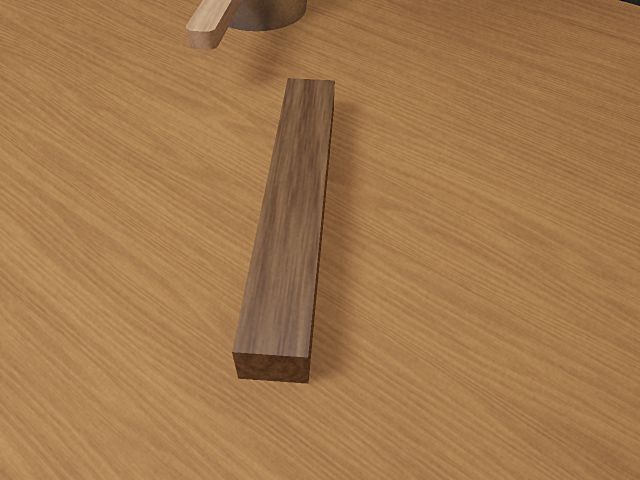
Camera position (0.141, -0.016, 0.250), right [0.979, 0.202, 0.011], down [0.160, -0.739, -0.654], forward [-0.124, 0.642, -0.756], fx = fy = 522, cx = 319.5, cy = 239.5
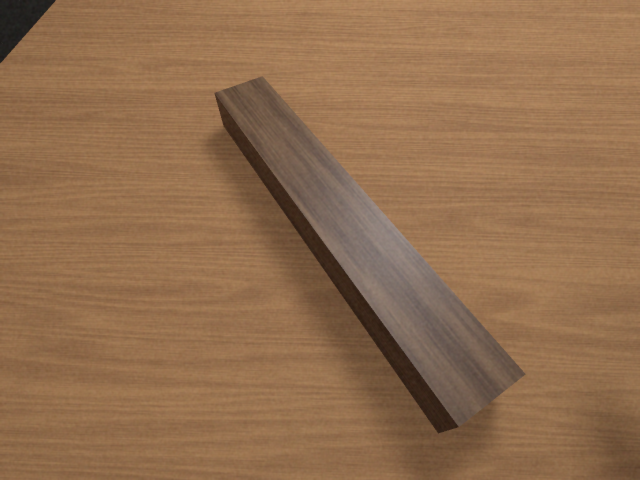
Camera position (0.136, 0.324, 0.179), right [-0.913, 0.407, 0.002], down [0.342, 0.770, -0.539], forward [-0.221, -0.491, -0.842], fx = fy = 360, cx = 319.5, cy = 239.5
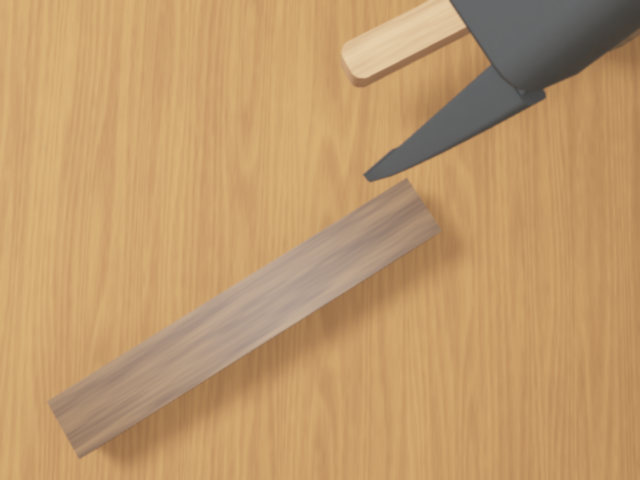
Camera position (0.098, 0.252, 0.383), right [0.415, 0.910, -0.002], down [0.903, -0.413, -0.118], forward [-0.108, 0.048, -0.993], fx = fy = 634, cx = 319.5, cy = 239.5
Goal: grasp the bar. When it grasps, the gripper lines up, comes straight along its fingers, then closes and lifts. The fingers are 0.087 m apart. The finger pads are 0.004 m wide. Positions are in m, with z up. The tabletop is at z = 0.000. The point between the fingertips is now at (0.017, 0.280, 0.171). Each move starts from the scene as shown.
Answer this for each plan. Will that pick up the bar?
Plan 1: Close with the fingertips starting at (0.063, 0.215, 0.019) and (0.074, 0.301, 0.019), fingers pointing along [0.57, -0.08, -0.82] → No.
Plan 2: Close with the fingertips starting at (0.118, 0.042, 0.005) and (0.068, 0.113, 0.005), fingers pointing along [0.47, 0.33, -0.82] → No.
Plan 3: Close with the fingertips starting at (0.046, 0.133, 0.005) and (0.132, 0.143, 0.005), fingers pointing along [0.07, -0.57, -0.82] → Yes.
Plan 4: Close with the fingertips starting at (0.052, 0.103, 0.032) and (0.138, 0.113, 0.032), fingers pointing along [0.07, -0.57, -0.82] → No.
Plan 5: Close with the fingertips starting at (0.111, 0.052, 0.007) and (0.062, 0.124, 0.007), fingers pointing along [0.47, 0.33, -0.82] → No.
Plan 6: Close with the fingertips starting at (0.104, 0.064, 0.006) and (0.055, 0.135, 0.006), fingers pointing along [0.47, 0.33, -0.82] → No.
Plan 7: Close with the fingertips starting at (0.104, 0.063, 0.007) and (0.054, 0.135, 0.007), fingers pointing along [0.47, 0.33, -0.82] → No.
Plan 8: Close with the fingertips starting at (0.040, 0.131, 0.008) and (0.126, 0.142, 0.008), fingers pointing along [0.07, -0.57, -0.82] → Yes.
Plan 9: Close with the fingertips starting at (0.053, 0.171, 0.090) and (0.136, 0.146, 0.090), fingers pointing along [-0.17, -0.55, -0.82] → No.
